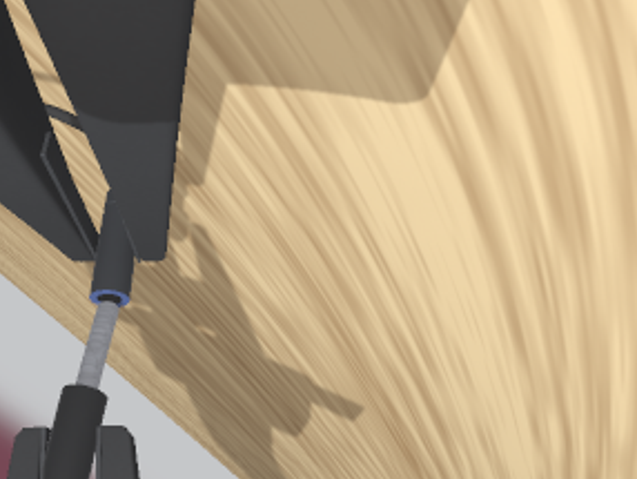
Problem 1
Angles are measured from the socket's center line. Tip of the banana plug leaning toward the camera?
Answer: No
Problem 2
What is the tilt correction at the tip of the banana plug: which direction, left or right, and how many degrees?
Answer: Left, 8°
